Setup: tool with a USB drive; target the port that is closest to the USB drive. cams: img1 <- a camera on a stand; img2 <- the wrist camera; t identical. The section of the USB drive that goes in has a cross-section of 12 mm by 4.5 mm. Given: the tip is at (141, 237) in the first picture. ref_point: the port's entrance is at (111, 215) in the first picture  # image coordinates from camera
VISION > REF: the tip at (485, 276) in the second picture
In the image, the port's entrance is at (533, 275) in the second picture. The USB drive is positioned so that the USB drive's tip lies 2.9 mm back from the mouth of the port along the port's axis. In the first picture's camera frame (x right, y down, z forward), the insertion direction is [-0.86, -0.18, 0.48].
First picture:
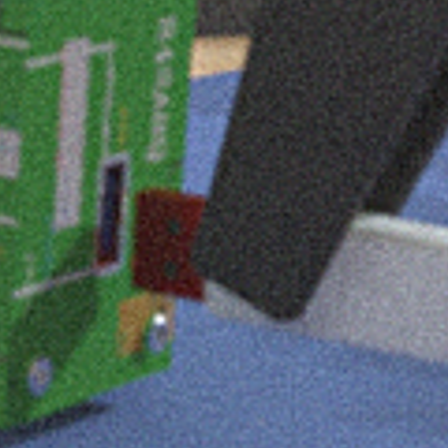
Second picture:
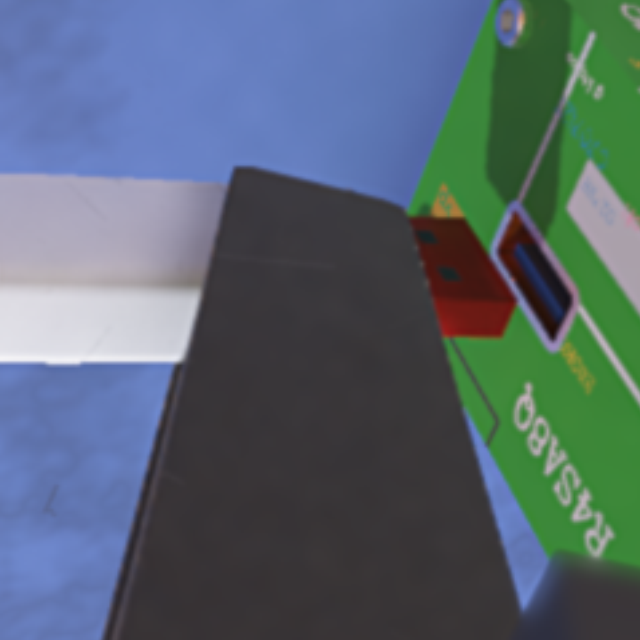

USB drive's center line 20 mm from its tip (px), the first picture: (287, 265)

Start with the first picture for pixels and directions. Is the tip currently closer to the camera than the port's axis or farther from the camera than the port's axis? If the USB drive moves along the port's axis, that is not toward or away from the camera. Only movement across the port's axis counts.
farther

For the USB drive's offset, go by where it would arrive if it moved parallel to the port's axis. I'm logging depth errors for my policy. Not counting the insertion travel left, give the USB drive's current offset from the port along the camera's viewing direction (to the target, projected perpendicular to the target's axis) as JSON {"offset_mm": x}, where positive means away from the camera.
{"offset_mm": 3}

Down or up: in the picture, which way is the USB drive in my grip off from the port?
down

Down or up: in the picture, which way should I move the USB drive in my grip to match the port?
up
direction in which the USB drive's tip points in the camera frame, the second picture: [0.90, 0.05, 0.43]
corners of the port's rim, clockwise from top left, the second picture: (514, 207), (576, 299), (553, 345), (494, 252)
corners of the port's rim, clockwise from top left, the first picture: (103, 165), (126, 159), (119, 263), (96, 270)
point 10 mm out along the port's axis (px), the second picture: (435, 272)
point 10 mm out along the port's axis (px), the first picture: (183, 229)
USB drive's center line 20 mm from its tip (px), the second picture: (281, 272)
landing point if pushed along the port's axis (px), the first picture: (120, 233)
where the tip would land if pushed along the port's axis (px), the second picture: (512, 277)
